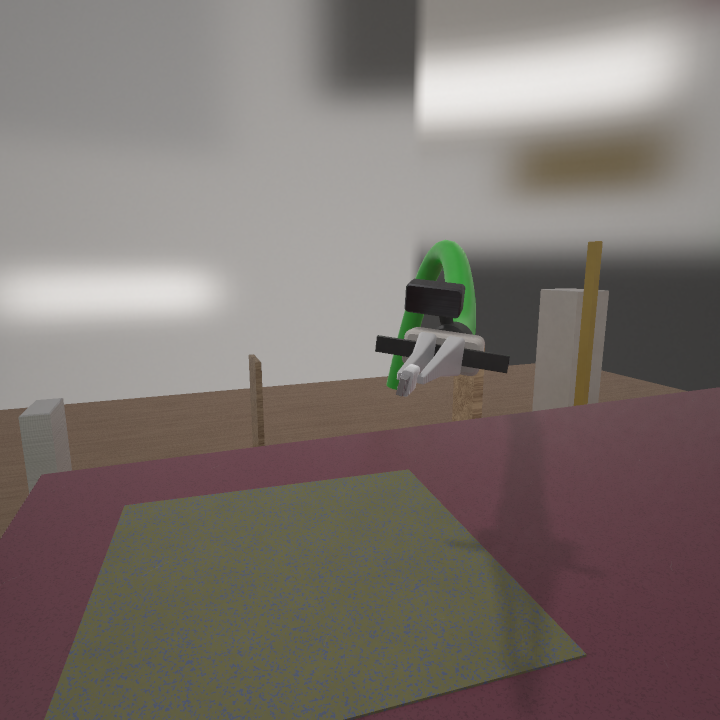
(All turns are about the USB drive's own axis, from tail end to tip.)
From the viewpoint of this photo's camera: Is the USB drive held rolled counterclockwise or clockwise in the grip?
clockwise

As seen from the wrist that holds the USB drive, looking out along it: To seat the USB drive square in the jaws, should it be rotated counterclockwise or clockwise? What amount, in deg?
7.8° clockwise
